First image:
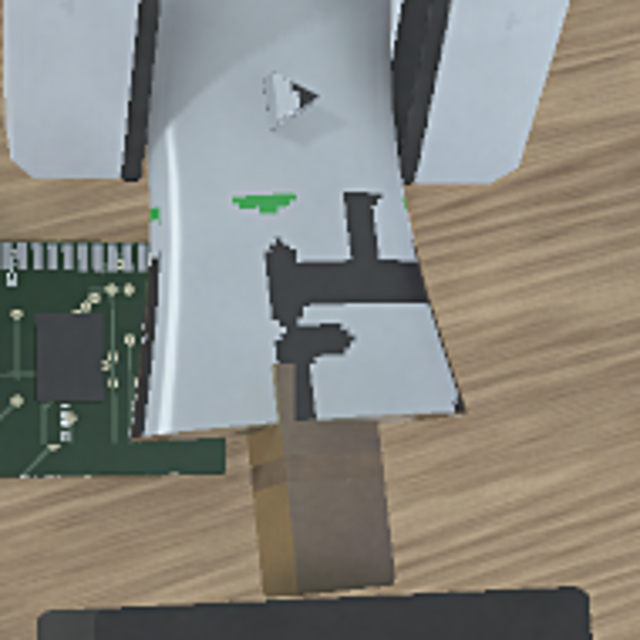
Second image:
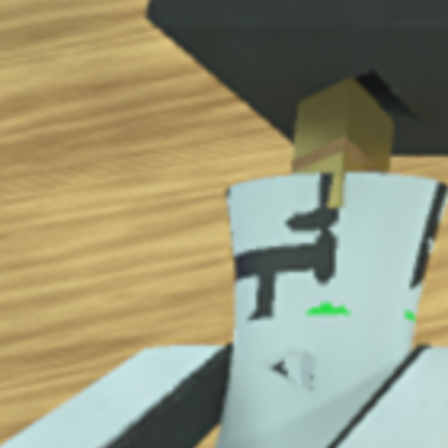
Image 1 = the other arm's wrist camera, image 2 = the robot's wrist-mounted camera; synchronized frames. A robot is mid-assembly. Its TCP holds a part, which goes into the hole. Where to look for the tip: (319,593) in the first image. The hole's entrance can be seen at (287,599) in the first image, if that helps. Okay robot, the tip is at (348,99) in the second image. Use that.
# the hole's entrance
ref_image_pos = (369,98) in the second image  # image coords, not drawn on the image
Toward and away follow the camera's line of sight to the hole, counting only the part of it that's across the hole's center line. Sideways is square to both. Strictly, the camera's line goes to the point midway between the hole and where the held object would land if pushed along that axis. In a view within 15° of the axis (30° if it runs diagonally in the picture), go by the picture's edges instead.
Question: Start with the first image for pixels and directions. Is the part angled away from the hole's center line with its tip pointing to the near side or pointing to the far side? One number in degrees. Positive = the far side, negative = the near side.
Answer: 1

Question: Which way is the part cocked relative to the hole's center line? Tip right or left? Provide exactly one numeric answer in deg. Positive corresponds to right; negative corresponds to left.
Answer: 3

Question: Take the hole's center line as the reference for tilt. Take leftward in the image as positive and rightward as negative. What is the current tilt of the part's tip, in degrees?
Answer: -3°
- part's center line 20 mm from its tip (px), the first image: (281,221)
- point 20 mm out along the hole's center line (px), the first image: (269,226)
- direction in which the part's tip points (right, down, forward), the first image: [0.10, 0.98, -0.18]
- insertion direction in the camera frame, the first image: [0.05, 0.98, -0.19]
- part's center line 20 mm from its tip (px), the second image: (326,314)
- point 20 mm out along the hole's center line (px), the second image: (336,313)
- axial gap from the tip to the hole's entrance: 0.3 mm
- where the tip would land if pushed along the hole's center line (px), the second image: (349,96)
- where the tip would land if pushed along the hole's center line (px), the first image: (319,597)
